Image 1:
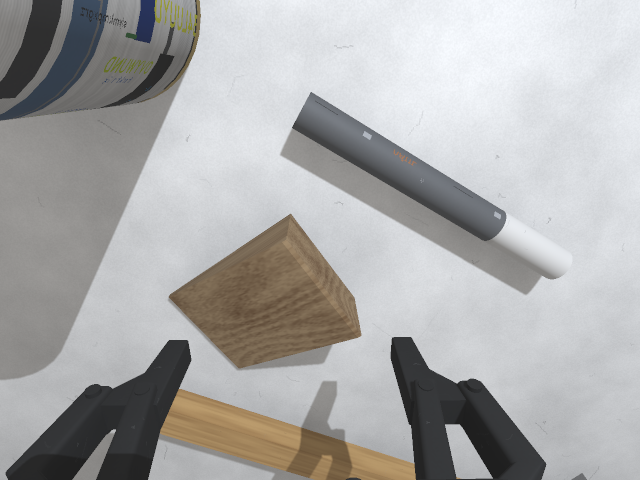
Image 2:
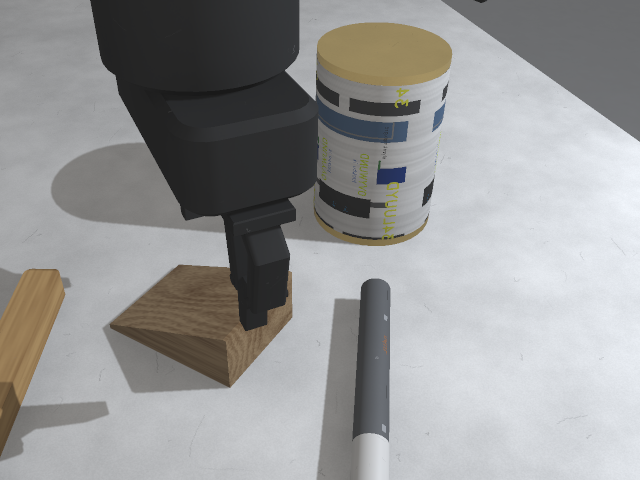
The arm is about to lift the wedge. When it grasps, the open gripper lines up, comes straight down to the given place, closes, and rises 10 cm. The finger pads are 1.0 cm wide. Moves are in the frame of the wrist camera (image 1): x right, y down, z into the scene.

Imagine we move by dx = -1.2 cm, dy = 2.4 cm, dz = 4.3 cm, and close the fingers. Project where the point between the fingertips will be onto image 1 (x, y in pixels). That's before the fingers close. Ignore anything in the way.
(273, 371)

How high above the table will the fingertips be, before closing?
2.1 cm

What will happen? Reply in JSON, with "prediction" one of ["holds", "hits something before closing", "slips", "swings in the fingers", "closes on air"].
{"prediction": "closes on air"}
